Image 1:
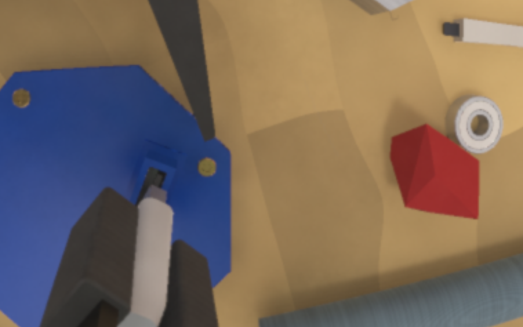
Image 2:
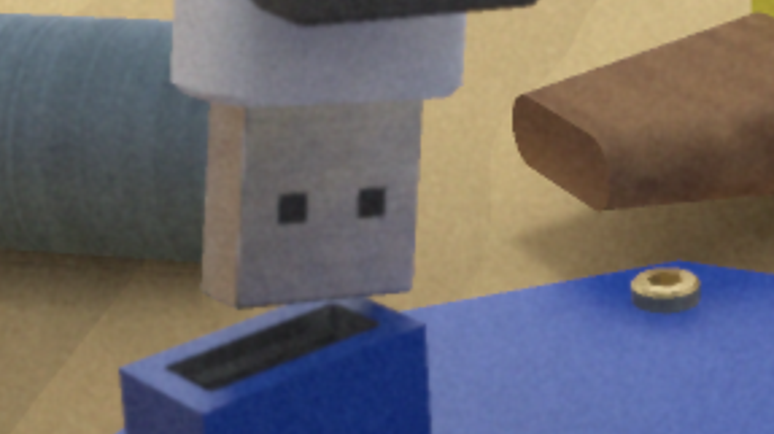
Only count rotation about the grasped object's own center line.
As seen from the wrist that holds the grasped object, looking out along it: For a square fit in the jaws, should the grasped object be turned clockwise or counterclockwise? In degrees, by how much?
12 degrees clockwise
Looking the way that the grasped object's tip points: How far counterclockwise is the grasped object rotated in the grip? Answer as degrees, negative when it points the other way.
12
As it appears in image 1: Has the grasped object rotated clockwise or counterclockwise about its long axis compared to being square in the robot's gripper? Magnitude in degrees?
12 degrees counterclockwise
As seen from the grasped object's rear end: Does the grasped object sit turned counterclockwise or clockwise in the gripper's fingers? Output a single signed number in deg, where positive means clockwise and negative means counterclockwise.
-12
